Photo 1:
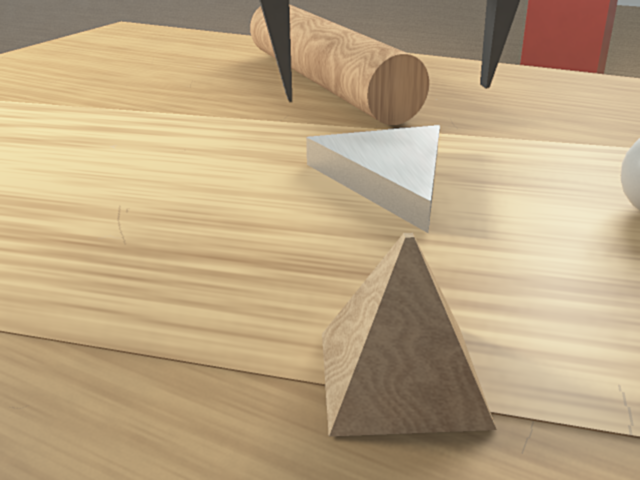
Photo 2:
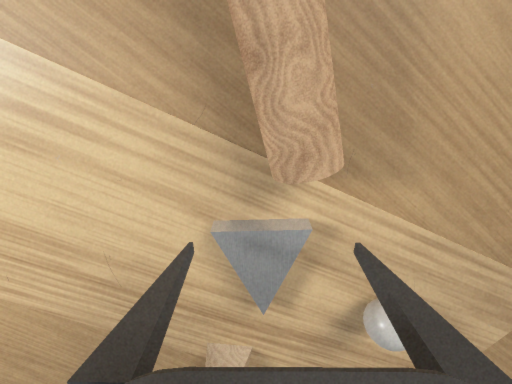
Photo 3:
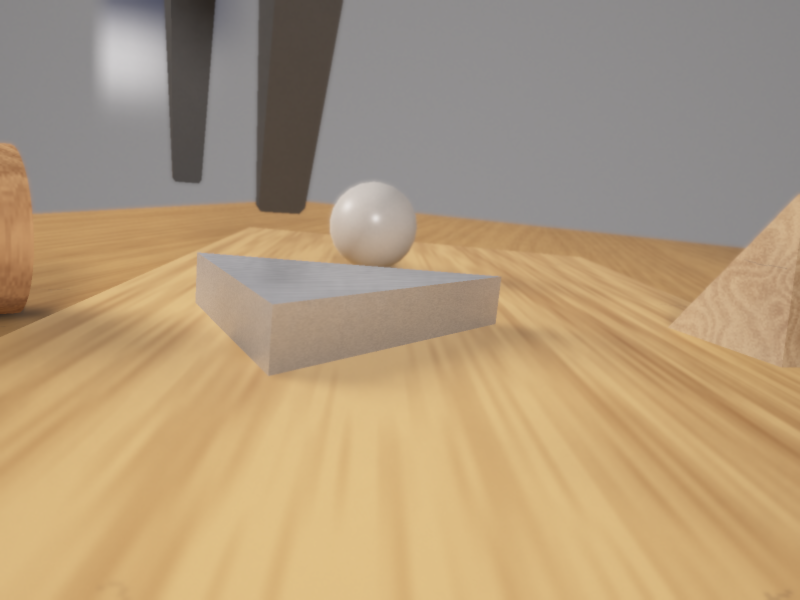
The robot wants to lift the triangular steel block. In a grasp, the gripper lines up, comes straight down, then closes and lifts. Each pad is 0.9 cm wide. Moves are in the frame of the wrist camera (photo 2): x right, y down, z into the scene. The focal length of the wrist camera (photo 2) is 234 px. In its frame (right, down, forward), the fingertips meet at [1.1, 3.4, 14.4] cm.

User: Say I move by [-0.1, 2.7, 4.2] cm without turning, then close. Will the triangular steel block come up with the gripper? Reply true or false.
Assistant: true
